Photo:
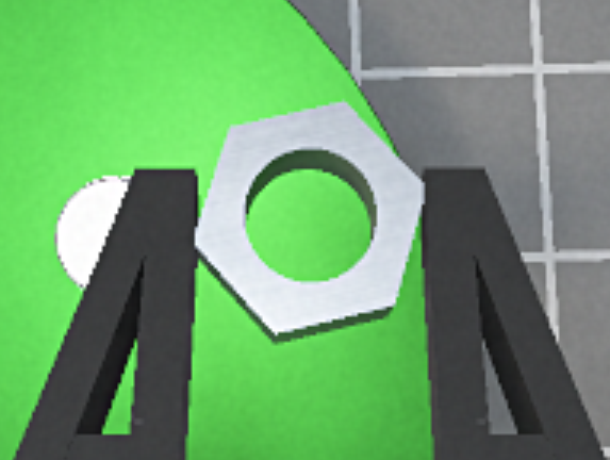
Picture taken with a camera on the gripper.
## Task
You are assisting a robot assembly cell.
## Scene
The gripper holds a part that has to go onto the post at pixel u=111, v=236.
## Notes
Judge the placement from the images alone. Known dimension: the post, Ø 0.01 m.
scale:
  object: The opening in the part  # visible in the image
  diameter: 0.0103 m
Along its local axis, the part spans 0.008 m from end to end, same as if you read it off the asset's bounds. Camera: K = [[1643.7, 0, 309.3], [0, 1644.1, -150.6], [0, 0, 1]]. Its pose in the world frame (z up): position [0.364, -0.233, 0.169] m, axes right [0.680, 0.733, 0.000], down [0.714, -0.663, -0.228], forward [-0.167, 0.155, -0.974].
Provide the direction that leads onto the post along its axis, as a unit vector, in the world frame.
[0.00, 0.00, -1.00]
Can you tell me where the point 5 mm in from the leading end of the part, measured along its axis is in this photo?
x=309, y=222
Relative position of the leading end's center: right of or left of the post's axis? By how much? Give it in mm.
Right, 16 mm
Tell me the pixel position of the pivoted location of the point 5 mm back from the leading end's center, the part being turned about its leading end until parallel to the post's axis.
x=308, y=232
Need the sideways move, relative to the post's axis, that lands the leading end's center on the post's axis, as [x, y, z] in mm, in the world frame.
[-10.9, -12.2, 0.0]
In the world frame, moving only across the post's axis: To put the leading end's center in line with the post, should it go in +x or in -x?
-x
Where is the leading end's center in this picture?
x=308, y=232
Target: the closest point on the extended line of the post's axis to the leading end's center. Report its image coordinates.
x=108, y=236
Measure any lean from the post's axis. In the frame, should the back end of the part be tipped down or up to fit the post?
down
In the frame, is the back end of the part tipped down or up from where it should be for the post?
up
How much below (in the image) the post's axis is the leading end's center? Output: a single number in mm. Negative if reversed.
0
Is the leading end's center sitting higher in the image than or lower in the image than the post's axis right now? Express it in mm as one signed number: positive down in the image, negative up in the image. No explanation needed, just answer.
0
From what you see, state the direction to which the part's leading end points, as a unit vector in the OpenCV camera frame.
[-0.02, 0.38, 0.93]
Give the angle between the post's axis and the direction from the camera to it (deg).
7 deg
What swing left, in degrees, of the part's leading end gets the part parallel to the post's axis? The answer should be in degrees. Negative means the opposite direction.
-1
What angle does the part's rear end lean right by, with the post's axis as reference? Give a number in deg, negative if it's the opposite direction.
1
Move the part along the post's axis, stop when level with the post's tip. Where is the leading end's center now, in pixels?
x=308, y=232
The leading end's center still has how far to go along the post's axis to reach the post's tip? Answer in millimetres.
Hard to tell from nearly end-on: about 0 to 11 mm. A side view would settle it.
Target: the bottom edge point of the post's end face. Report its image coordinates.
x=110, y=296
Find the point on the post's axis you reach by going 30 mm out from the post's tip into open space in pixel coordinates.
x=58, y=237
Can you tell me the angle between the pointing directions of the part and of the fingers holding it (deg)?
65 deg
